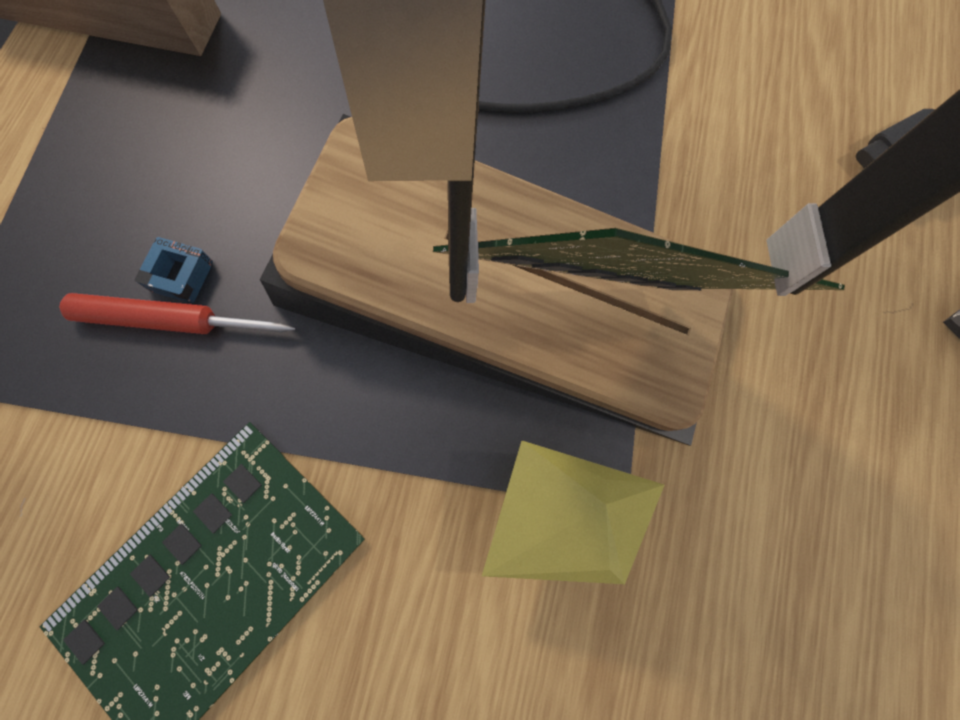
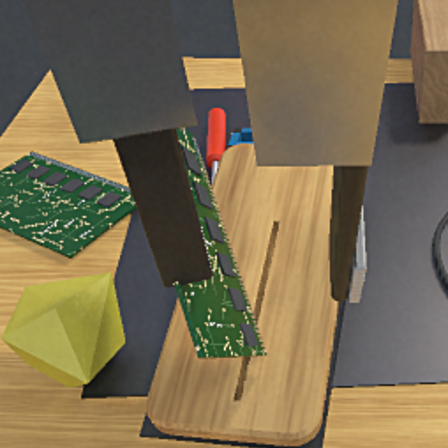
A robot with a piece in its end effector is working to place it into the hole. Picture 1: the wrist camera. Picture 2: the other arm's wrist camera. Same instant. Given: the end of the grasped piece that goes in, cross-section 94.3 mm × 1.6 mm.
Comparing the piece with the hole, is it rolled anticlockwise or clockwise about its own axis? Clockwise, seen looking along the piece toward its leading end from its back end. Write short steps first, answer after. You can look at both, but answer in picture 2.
Across its leading end, its midline runs from [194, 142] to [263, 349]
Matched to the hole, that would run from [233, 133] to [224, 355]
So it's rolled about 22° anticlockwise
Answer: anticlockwise

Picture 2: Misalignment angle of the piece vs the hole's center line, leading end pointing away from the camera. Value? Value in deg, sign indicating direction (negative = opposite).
+28

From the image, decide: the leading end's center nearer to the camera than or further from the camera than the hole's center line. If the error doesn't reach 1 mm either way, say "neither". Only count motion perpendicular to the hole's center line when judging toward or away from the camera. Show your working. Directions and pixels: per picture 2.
Picture 2: leading end at [229, 245], hole at [258, 302]
Picture 1: leading end at [561, 270], hole at [569, 283]
Let g be the gap along the axis, d the offset away from picture 2's camera, and s the offset to the right in picture 2
s ≈ -5.9 mm
In picture 2 it looks 25.1 mm out along the axis: 0.6 g + 0.8 d + 0.01 s = 25.1
In picture 1 it looks 1.6 mm out along the axis: 0.46 g - 0.6 d + 0.66 s = 1.6
Solving: g = 26.8 mm, d = 11.4 mm
Answer: further

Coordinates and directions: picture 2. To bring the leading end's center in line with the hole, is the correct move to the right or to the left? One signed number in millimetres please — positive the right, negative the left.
+5.9

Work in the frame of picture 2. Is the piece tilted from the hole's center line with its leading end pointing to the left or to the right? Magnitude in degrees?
18° right
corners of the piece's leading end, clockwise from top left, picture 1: [440, 247], [651, 283], [651, 287], [439, 253]
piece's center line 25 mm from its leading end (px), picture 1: [625, 269]
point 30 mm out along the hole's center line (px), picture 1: [598, 249]
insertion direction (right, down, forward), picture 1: [-0.15, 0.23, 0.96]
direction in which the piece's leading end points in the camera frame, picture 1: [-0.58, -0.11, 0.81]
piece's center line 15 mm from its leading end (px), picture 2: [214, 239]
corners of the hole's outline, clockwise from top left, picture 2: [273, 222], [279, 223], [240, 398], [233, 397]
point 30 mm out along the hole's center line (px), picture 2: [247, 257]
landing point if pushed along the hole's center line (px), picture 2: [240, 285]
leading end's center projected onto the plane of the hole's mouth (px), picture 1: [540, 298]
